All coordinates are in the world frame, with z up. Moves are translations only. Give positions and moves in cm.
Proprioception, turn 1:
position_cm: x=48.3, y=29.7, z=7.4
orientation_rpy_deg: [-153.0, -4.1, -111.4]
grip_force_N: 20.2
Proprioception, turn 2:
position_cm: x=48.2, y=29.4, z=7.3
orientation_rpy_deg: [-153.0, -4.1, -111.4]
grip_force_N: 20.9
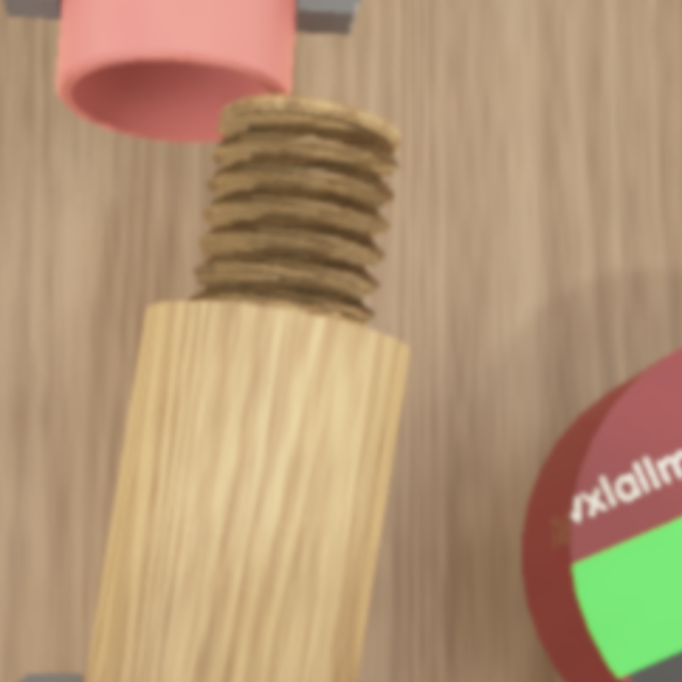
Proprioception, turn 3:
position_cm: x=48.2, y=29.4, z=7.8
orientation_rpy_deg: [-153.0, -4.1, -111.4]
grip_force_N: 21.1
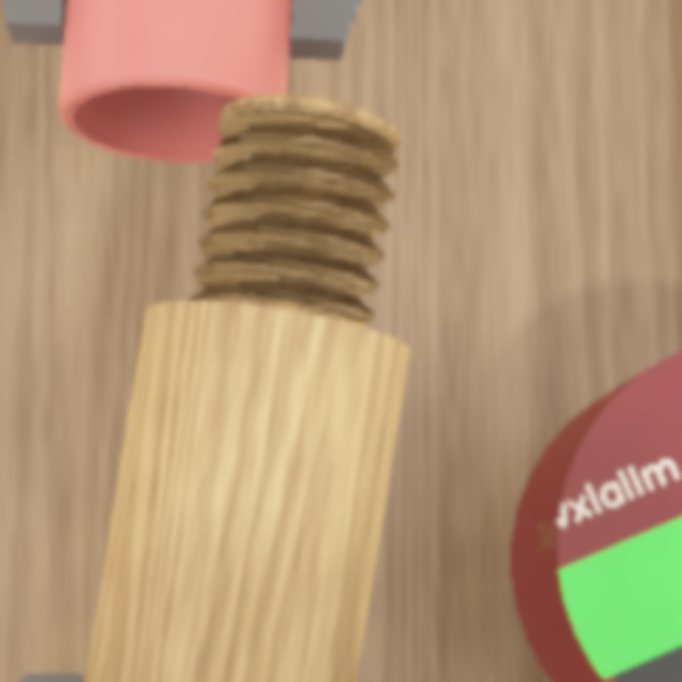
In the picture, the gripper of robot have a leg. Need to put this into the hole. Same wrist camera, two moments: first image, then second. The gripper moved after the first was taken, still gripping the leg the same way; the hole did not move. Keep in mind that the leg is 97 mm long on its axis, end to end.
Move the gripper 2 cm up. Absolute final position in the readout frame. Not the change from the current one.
x=48.2, y=29.4, z=9.8
